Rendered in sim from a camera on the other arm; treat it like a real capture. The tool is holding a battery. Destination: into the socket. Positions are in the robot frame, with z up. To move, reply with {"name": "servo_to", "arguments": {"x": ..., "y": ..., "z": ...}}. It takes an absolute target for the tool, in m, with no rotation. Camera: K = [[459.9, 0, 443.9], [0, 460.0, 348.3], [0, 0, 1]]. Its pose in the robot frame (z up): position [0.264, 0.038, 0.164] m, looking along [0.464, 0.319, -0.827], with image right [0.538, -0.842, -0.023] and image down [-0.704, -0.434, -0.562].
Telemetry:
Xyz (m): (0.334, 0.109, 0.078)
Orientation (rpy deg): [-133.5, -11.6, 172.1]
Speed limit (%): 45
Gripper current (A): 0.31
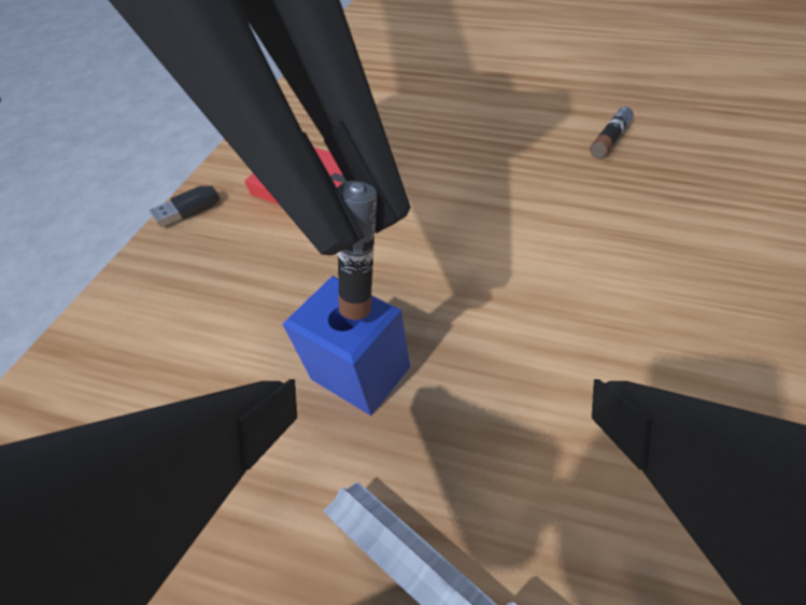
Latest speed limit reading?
45%
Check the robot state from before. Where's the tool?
(0.334, 0.109, 0.078)
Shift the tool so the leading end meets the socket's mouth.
{"name": "servo_to", "arguments": {"x": 0.332, "y": 0.113, "z": 0.073}}
